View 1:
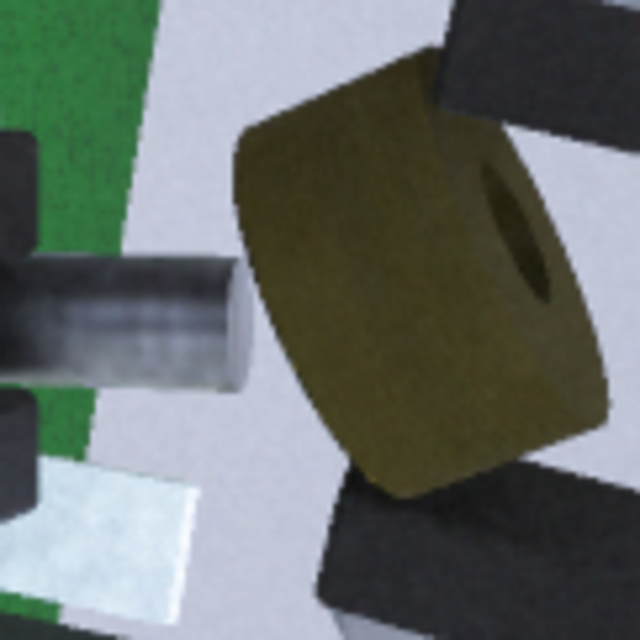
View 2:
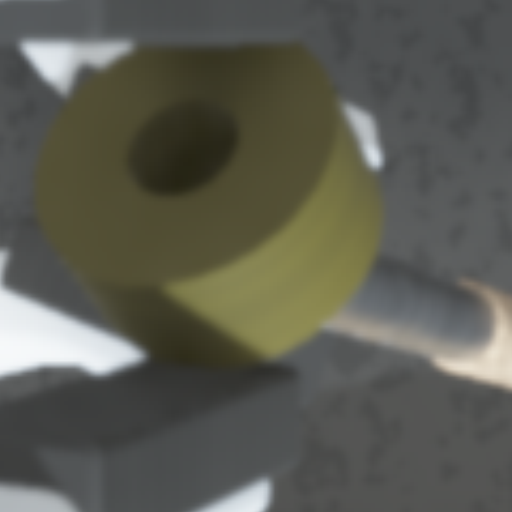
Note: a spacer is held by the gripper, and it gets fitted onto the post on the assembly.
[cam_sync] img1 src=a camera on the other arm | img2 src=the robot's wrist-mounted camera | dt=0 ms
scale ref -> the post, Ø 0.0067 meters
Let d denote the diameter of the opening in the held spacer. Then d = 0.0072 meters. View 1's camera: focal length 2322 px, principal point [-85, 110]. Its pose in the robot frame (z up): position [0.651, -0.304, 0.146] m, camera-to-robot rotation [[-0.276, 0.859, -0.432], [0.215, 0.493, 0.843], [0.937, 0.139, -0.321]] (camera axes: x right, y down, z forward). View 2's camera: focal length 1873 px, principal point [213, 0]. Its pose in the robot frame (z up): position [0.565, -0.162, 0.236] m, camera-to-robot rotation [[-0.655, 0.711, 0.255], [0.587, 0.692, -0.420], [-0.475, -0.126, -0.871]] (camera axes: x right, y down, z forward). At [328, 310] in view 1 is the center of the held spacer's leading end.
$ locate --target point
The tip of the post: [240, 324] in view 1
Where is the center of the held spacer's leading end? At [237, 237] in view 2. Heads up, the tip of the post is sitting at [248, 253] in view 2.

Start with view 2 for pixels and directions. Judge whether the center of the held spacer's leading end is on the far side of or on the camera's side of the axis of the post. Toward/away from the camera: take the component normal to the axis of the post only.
camera's side

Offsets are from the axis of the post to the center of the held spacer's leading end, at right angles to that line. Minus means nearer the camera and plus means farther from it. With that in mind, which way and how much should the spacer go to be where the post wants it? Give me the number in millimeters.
+1 mm

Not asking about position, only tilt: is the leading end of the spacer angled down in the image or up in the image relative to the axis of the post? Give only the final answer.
down

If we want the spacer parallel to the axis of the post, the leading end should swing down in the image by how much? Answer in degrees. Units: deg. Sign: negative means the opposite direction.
-24
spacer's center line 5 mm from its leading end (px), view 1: [422, 271]
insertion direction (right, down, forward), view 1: [-0.95, 0.00, 0.32]
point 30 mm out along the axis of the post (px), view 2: [7, 171]
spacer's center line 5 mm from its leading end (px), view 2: [210, 192]
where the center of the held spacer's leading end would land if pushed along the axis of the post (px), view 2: [263, 246]
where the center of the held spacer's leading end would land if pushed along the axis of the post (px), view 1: [244, 307]

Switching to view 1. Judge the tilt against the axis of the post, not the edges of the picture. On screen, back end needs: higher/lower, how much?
Lower, 23°

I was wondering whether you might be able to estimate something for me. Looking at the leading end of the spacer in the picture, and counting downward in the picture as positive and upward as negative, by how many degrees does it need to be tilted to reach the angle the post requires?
-23°
